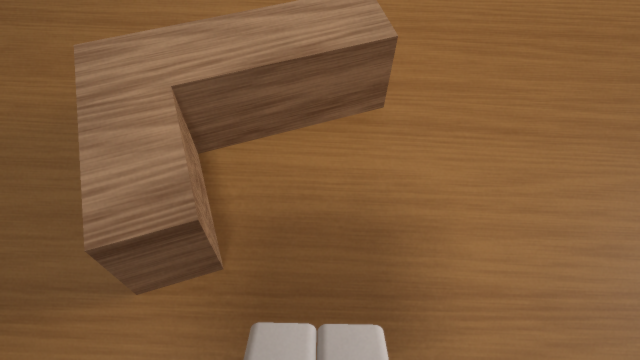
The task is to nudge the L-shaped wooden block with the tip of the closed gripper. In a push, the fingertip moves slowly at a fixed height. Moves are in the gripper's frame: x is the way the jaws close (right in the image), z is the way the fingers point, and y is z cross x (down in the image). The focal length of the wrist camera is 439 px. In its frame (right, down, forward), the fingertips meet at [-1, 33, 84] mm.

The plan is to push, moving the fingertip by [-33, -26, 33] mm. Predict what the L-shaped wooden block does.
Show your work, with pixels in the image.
The push goes from [316, 353] to [180, 165].
In the image, it goes mostly up.
The center of mass is at [219, 111].
The push's line passes left of the center of mass.
Pushing up, left of the center of mass, turns it clockwise.
Answer: It slides, and turns clockwise by about 25° (seen from above).

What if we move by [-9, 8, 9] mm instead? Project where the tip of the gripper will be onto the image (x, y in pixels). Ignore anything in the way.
[275, 349]

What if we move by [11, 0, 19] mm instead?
[366, 294]
